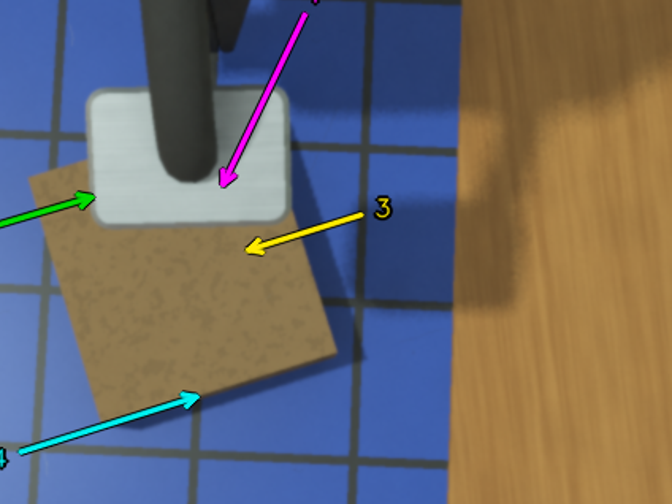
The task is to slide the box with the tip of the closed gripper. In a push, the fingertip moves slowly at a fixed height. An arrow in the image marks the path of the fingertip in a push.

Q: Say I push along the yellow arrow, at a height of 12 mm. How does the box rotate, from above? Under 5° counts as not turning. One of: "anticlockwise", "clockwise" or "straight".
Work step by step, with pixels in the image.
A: The push goes from (361, 214) to (248, 249).
In the image, it goes mostly left.
The center of mass is at (184, 269).
The push's line passes through the center of mass.
Pushing left, through the center of mass, slides it with almost no turn.
Answer: straight
